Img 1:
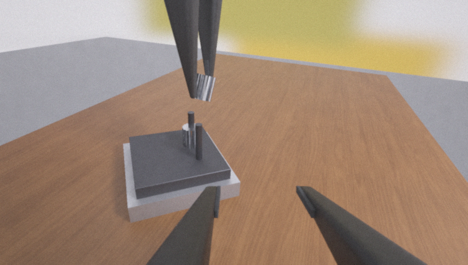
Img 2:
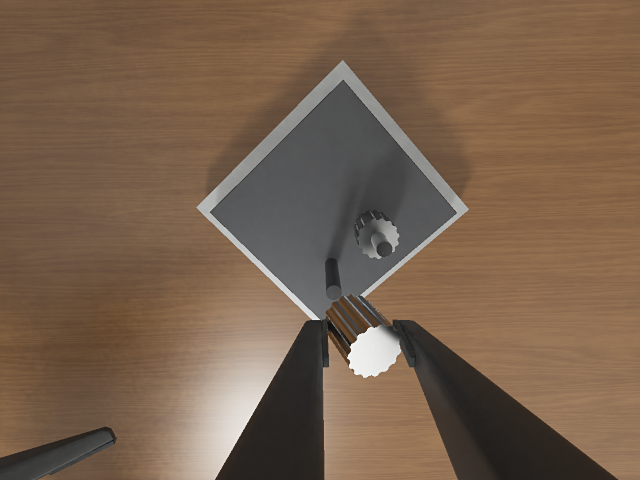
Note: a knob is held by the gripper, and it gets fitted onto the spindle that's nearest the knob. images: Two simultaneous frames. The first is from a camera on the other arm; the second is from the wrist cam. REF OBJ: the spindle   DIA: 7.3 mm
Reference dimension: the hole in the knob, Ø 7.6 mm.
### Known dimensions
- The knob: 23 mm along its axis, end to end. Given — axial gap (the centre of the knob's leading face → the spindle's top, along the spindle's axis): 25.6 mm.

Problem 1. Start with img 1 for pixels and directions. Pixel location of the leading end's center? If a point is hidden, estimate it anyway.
[200, 98]
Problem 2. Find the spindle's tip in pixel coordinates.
[198, 124]
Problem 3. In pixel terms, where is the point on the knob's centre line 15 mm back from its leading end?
[203, 83]
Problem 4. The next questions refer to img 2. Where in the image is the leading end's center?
[347, 317]
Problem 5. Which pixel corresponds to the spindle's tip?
[333, 292]
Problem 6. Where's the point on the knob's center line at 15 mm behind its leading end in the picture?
[364, 338]
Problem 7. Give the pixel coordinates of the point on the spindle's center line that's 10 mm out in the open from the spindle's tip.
[334, 301]
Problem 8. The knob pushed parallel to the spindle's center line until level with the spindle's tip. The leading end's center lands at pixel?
[343, 292]
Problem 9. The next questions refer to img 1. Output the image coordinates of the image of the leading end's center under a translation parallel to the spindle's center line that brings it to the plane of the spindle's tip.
[200, 122]
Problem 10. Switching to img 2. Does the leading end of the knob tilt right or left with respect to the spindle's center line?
left
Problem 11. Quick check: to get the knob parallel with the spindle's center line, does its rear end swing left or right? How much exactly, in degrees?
19° left
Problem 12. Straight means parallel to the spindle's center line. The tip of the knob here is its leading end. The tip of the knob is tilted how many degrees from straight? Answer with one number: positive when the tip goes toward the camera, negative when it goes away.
+7°
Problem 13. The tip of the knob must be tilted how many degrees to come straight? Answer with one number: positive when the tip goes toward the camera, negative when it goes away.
-7°
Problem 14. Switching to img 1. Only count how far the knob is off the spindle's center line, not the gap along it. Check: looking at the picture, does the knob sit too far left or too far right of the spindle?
Too far right
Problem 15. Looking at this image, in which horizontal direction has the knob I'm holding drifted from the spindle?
To the right.
